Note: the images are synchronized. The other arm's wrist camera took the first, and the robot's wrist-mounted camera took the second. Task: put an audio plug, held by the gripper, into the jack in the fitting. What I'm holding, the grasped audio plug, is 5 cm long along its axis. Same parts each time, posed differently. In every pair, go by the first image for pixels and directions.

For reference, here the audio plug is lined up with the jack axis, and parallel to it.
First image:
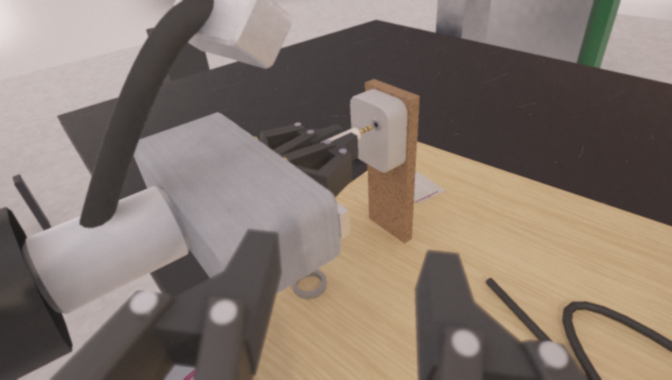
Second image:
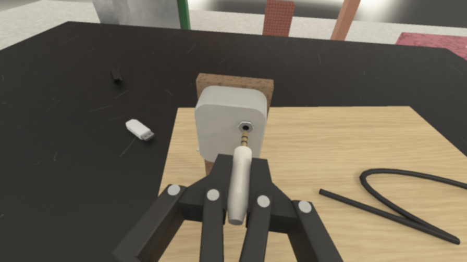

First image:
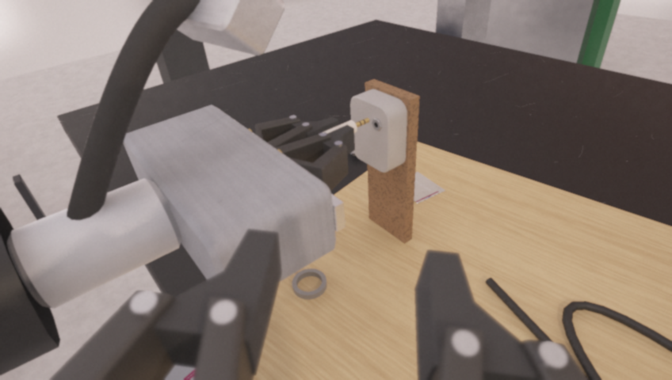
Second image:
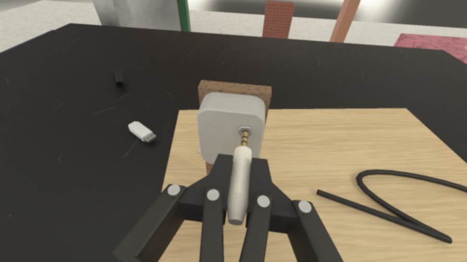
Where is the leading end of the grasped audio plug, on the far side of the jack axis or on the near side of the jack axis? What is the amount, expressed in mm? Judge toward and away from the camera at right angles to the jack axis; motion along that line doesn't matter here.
near side, 4 mm
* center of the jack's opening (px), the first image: (376, 124)

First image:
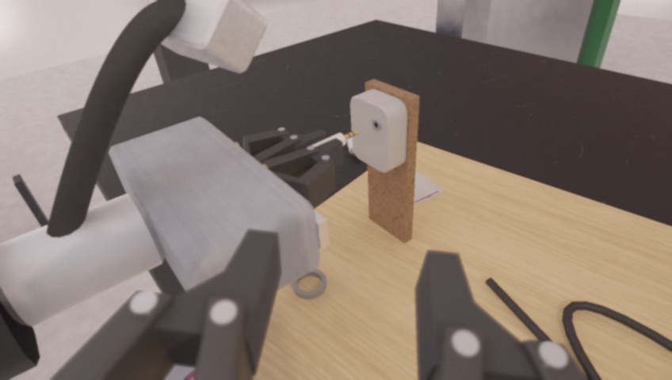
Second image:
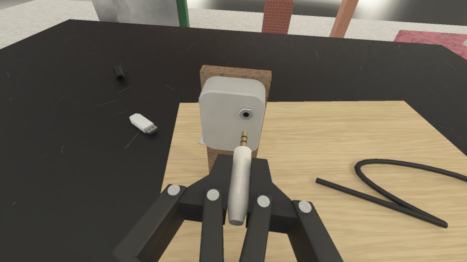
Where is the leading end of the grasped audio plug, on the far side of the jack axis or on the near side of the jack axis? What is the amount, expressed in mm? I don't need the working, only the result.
near side, 1 mm
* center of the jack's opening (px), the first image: (376, 124)

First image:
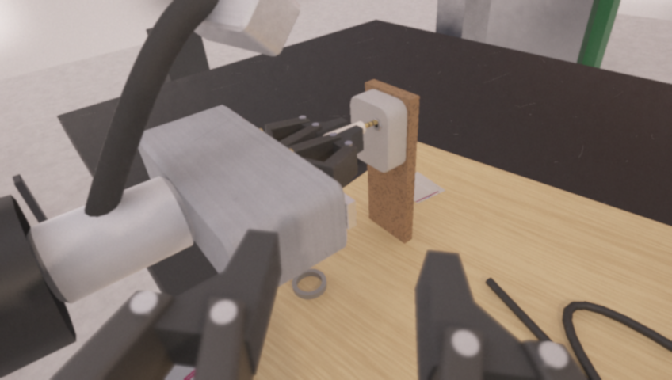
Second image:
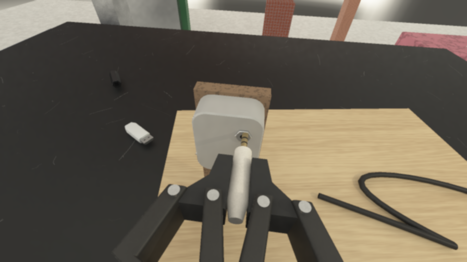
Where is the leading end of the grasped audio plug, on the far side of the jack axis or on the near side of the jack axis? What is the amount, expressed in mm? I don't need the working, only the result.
near side, 3 mm
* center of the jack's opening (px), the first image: (376, 124)

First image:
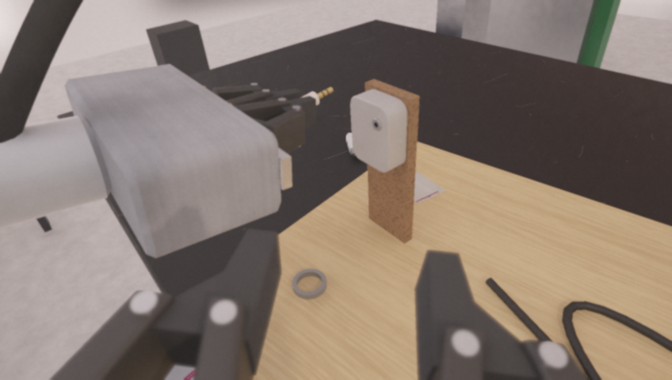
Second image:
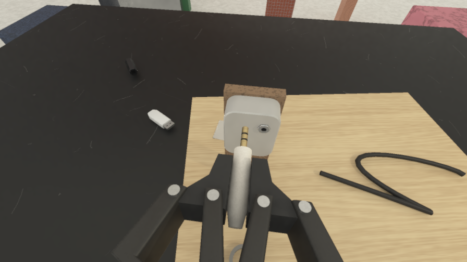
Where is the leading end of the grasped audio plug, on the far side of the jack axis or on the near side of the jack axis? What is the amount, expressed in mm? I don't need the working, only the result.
near side, 4 mm
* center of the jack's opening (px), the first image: (376, 124)
